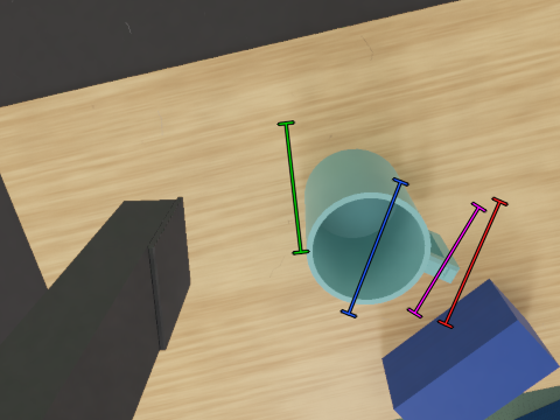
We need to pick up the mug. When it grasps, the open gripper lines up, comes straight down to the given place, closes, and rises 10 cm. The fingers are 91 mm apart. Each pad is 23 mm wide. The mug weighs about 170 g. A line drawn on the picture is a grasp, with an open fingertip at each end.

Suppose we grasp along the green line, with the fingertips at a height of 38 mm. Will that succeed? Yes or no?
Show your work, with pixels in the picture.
Open fingertips: (286, 123) and (300, 252)
Way in: clear.
The fingers overlap it by 37 mm from their tips.
They only catch its edge, so the first finger pushes it aside.
Answer: No
